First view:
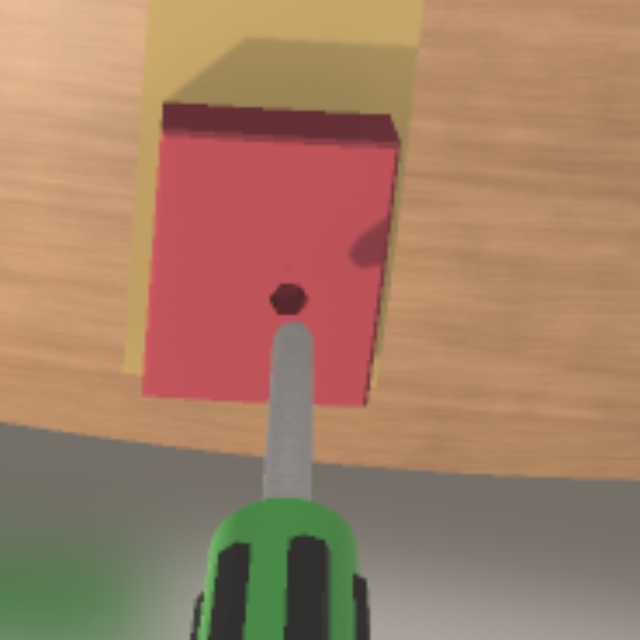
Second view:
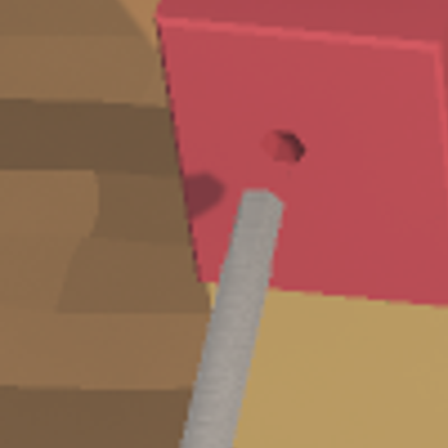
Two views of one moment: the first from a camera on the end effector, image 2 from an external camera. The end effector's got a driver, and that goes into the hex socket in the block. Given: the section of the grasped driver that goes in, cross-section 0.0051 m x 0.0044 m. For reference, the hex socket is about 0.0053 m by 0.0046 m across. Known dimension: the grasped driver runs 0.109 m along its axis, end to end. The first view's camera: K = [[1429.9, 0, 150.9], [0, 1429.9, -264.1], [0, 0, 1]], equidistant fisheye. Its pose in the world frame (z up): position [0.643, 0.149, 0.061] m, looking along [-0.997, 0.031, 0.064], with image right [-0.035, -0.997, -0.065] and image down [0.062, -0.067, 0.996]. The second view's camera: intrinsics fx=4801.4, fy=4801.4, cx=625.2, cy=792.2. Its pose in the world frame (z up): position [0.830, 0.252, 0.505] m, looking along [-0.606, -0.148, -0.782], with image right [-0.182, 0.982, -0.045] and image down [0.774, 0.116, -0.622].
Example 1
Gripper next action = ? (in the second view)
Swing the driver's back end 4° left, pivoting on its tip. Turn it 7° clockwise, as seen from its back end. Move the driver 0.6 mm away from the camera. Then push it straight in.
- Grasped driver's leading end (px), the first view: (293, 336)
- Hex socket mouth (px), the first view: (289, 299)
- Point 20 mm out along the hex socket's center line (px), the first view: (298, 371)
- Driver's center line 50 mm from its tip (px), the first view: (283, 569)
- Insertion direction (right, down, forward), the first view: [0.03, -0.06, 1.00]
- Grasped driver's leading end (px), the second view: (261, 203)
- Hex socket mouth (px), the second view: (282, 146)
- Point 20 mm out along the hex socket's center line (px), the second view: (239, 278)
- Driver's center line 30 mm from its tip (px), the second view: (215, 408)
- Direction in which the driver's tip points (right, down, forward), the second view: [0.11, -0.78, 0.62]
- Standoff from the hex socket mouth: 9.4 mm
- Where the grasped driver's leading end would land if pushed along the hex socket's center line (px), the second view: (281, 142)
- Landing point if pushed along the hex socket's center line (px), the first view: (289, 304)
